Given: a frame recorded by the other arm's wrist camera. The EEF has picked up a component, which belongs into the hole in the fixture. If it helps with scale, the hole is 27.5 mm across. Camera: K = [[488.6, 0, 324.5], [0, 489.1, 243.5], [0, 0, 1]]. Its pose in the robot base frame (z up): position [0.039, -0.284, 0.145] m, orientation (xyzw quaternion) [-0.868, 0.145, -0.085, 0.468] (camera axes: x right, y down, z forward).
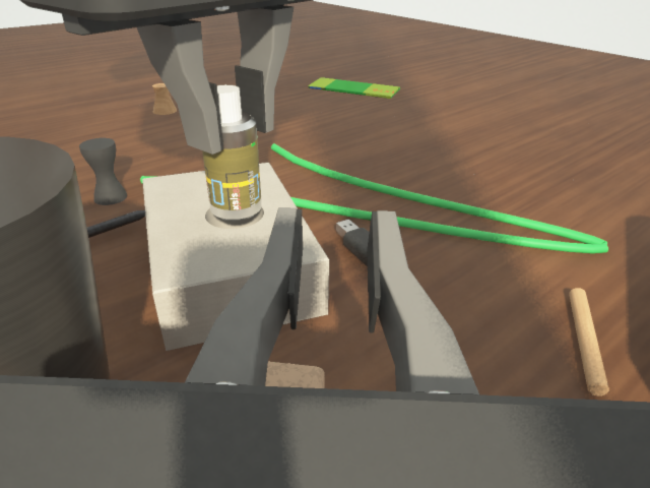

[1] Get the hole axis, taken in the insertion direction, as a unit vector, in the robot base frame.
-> [0.00, 0.00, -1.00]

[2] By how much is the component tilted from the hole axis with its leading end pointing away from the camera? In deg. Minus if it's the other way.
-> 0
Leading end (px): [236, 210]
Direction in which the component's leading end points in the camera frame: [-0.01, 0.84, 0.55]

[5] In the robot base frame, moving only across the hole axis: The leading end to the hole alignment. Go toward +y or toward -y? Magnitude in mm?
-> +y, 1.2 mm
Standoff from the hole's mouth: 2.4 mm

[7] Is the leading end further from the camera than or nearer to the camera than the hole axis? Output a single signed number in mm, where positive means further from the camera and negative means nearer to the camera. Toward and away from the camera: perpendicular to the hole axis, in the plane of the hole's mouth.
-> -1.1

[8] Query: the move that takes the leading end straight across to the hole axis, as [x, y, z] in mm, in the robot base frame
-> [-0.8, 1.2, 0.0]

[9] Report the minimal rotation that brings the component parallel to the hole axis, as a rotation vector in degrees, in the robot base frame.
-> [0, 0, 0]
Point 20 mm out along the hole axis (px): [230, 174]
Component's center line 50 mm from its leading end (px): [225, 103]
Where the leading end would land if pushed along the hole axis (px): [236, 214]
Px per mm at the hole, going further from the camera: 1.0
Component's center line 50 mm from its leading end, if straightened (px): [225, 103]
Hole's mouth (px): [234, 213]
